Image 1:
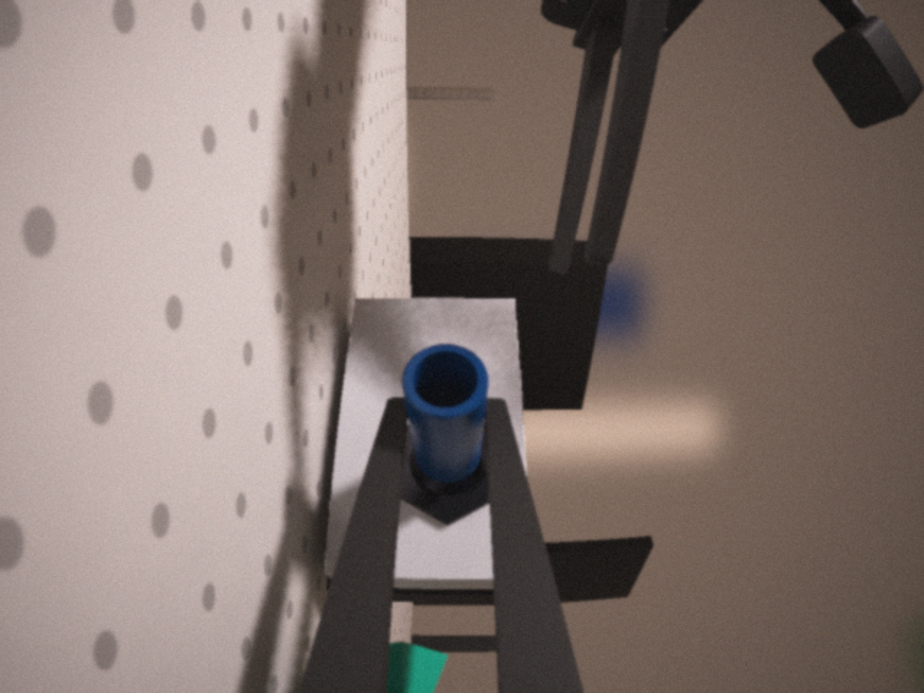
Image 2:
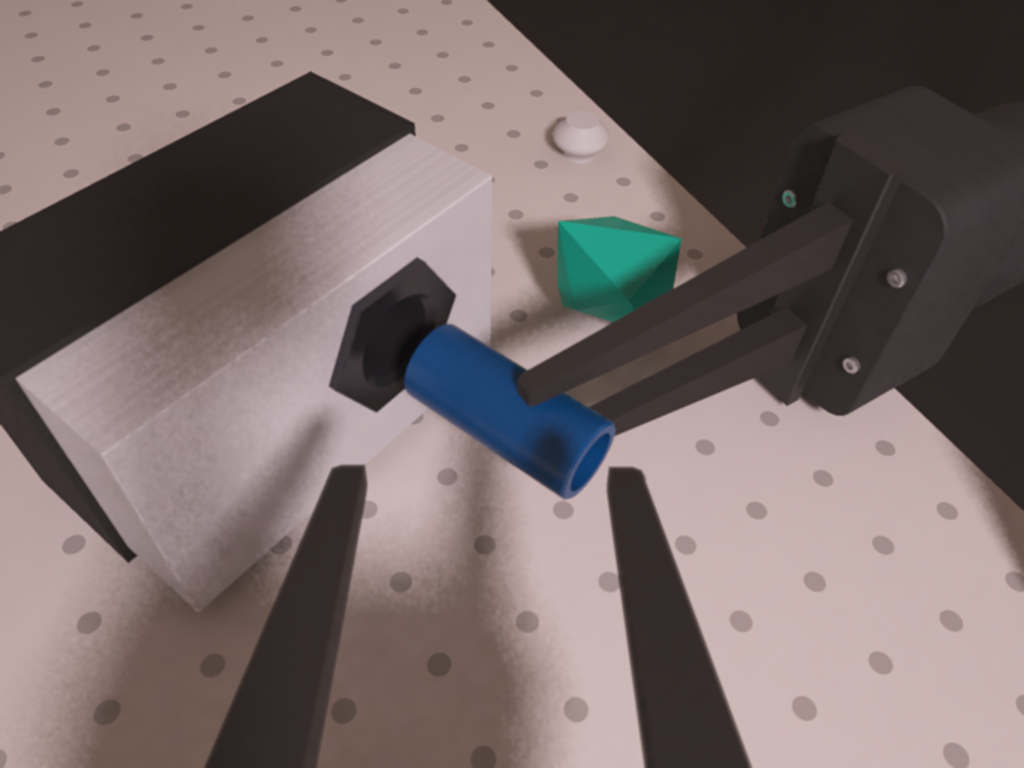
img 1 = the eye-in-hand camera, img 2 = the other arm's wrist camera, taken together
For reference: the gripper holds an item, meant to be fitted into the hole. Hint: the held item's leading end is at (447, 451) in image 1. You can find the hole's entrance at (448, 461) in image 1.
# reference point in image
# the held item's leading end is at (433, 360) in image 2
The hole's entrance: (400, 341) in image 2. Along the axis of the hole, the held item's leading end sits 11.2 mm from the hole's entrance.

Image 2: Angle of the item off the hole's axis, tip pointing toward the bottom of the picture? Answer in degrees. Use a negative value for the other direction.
0

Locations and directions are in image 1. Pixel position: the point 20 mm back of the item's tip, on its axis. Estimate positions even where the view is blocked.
(446, 427)

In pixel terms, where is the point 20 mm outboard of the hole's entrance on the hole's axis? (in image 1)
(448, 439)

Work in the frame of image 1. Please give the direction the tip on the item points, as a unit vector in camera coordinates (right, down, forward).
[-0.01, 0.54, 0.84]

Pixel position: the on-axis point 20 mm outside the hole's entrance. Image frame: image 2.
(457, 378)

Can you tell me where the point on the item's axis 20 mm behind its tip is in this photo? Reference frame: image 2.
(493, 399)

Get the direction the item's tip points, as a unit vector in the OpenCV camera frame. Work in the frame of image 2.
[-0.78, -0.49, 0.38]

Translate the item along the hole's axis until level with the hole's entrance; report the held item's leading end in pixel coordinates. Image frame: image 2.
(402, 340)

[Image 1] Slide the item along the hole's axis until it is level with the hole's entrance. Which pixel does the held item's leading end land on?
(448, 463)

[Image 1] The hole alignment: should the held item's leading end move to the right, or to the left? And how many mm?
0 mm

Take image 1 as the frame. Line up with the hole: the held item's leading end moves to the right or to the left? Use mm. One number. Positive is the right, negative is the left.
0

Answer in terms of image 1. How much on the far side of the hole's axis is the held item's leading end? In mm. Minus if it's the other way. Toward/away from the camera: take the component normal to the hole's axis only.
-1
